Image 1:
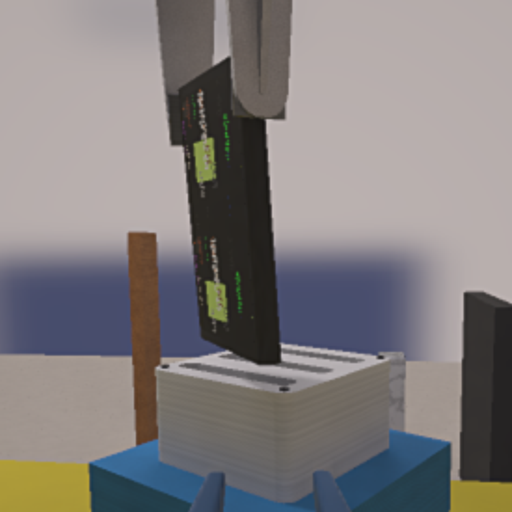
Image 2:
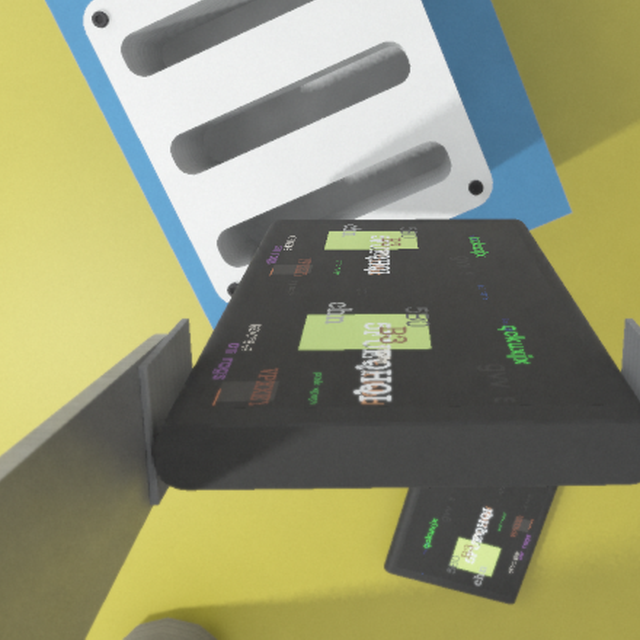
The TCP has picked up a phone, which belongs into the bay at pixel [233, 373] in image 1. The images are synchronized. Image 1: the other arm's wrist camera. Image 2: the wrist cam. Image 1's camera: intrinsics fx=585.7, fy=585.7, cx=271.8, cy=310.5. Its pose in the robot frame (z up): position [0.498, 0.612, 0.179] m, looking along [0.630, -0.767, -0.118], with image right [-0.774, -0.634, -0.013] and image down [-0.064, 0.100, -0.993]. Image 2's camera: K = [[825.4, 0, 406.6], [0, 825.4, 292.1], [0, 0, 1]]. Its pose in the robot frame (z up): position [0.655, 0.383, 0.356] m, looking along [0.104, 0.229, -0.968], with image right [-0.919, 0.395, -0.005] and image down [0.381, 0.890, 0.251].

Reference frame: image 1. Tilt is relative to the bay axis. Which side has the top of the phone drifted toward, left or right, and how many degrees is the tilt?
Left, 3°
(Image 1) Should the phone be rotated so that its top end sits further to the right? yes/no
yes
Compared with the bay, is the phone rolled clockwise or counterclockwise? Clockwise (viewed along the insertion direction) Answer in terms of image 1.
Clockwise
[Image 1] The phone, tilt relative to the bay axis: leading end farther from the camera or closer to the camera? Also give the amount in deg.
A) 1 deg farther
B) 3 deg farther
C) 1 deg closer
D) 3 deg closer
B
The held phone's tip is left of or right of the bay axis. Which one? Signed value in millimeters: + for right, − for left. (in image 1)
1.8
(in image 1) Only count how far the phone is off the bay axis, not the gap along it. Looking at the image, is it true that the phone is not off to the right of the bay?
No
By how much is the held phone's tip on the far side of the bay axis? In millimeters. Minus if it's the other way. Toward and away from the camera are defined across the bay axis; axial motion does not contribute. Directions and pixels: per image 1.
-20.3
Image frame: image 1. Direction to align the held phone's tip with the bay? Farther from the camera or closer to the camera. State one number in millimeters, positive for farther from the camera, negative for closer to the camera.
20.3
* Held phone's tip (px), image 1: (237,348)
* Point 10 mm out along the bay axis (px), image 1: (233,352)
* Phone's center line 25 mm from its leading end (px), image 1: (232,294)
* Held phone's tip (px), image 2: (398,237)
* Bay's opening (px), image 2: (332,205)
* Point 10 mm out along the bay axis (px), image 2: (329,211)
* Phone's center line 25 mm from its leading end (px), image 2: (399,263)
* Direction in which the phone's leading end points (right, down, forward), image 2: [-0.02, -0.32, 0.95]
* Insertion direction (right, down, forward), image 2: [0.00, -0.25, 0.97]
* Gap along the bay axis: 15.7 mm
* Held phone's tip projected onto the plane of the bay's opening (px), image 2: (398,227)
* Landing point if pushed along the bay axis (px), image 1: (237,382)
